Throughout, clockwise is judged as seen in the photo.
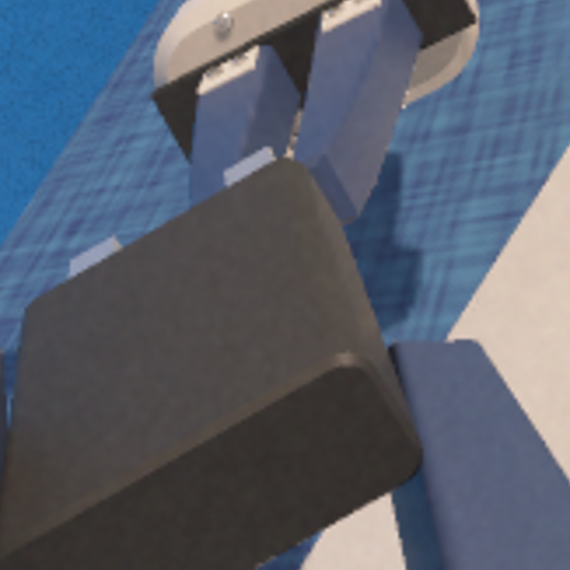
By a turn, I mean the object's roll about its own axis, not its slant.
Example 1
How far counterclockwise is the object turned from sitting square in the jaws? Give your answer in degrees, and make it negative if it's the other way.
31
